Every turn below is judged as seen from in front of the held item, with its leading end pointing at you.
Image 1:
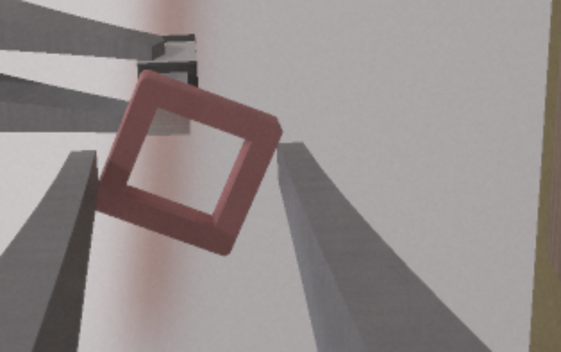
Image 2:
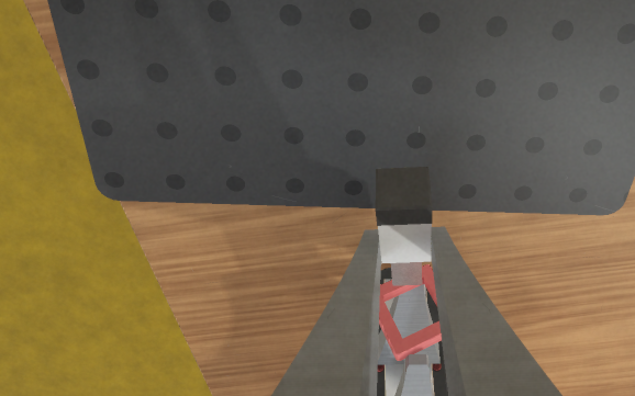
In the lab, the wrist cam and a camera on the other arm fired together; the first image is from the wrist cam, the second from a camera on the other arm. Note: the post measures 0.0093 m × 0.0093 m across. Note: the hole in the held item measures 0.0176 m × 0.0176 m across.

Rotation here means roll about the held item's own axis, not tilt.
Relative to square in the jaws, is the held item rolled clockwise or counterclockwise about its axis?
counterclockwise
